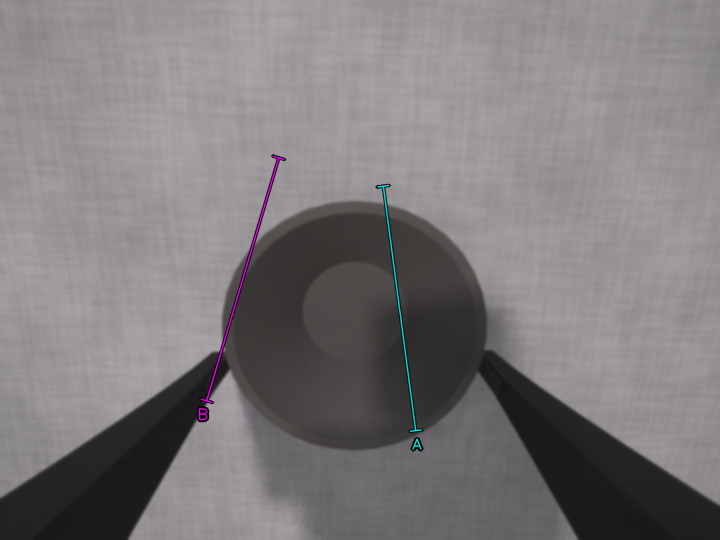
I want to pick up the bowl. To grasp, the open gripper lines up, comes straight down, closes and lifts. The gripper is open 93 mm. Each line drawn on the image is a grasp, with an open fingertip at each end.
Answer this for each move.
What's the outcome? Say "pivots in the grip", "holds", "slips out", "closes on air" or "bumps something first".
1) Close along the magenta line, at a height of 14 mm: slips out
